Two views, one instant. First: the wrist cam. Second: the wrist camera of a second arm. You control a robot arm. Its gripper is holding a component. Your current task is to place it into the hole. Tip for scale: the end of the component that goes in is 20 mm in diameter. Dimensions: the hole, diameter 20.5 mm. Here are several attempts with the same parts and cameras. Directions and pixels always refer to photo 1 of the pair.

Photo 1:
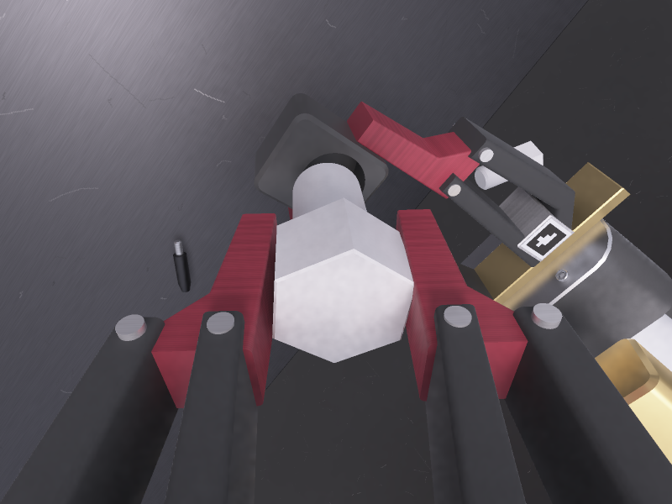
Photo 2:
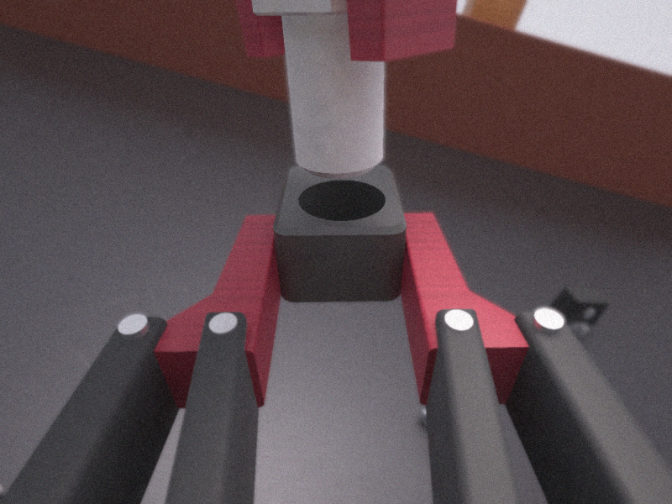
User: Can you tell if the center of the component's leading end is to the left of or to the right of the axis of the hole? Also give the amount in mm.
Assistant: Left, 2.5 mm

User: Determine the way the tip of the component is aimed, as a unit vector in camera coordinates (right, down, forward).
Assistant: [-0.09, -0.60, 0.79]

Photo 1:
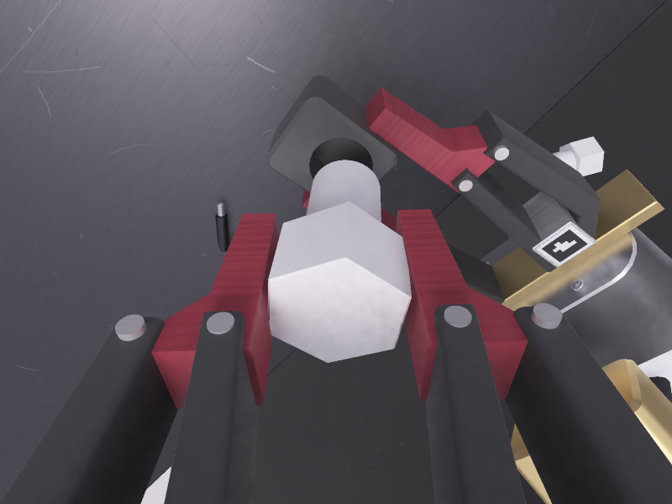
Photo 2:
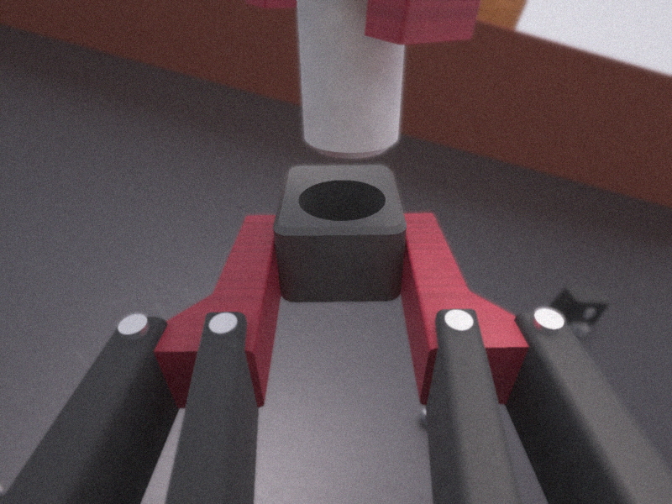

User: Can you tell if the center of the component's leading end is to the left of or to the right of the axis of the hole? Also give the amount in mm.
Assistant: Right, 2.0 mm

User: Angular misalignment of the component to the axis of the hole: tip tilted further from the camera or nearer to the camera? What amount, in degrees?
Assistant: Further, 1°

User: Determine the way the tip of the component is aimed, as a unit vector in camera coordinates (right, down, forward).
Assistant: [0.05, -0.64, 0.77]

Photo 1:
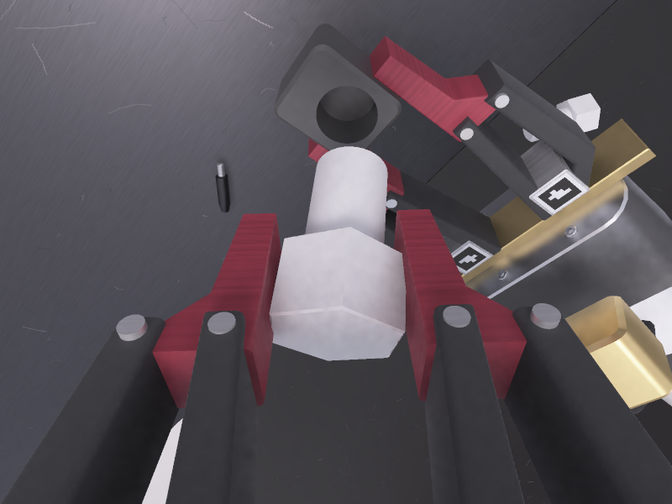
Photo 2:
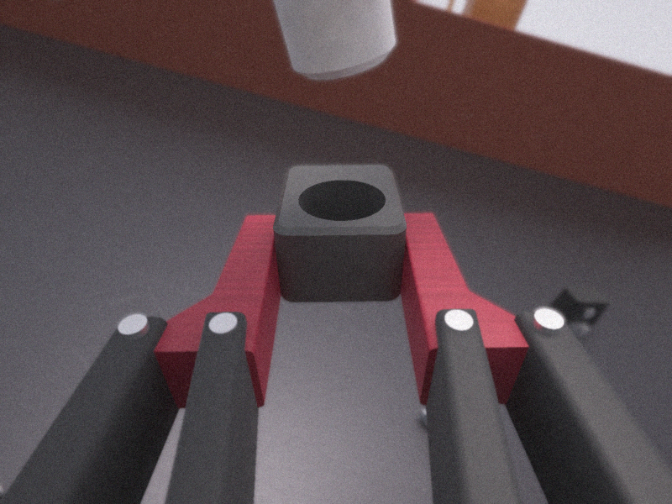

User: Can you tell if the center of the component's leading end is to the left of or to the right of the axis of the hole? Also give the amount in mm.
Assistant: Right, 1.8 mm

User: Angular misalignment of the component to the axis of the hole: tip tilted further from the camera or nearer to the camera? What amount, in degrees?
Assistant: Nearer, 12°

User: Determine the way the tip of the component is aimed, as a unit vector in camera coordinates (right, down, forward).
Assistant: [0.09, -0.84, 0.54]
